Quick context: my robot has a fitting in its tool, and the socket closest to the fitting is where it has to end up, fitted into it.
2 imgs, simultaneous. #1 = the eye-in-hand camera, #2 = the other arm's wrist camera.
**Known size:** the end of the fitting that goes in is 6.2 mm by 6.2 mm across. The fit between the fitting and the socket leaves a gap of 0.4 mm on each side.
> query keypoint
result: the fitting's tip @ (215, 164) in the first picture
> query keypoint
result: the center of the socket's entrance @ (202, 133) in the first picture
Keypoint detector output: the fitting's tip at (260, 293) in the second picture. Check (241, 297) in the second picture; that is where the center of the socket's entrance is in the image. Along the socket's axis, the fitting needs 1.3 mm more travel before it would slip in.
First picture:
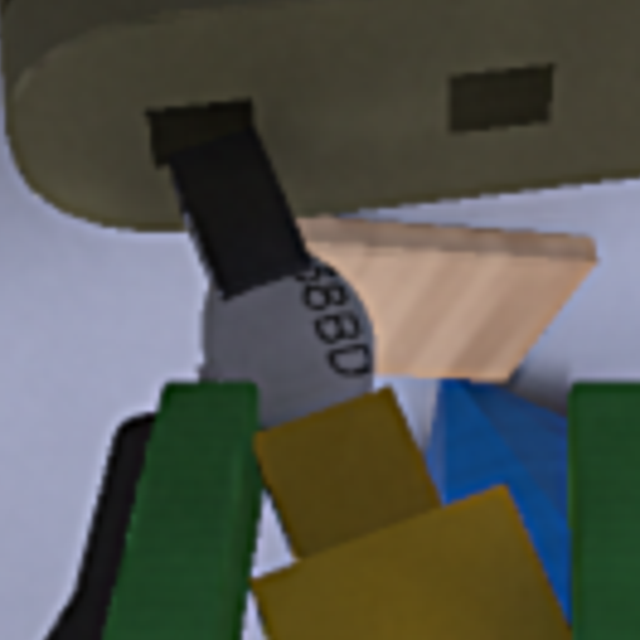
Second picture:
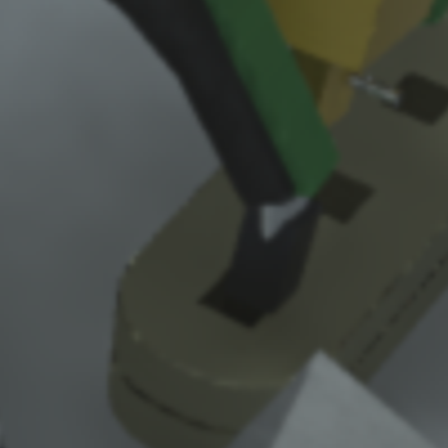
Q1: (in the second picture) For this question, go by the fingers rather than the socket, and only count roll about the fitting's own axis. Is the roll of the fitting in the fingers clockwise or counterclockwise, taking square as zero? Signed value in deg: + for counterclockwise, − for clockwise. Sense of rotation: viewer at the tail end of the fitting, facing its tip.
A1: 0

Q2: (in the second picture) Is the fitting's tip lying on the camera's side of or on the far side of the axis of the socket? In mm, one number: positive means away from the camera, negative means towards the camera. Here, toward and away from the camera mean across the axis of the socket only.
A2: 0

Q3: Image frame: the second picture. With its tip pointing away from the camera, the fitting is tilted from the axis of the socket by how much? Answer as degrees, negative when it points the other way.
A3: -12

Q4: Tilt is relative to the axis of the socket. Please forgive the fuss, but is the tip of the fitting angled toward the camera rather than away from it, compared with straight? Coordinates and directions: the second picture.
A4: Yes

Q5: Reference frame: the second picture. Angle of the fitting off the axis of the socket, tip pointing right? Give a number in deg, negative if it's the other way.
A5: -5

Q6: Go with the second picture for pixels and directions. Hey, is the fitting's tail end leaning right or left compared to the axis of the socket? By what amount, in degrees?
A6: right, 5°
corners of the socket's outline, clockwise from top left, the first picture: (143, 110), (252, 97), (259, 156), (154, 168)
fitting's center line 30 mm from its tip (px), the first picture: (373, 547)
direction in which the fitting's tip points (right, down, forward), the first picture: [-0.38, -0.81, 0.45]
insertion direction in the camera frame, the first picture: [-0.16, -0.86, 0.48]
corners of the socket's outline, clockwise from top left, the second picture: (230, 265), (285, 291), (251, 329), (196, 302)
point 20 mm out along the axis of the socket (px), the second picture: (265, 156)
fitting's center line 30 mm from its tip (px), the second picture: (331, 38)
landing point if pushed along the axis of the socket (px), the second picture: (258, 301)
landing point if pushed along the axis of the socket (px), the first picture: (213, 148)

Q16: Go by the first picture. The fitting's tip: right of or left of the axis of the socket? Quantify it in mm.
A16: right, 1 mm

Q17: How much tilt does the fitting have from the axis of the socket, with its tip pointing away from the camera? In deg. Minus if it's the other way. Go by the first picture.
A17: 1
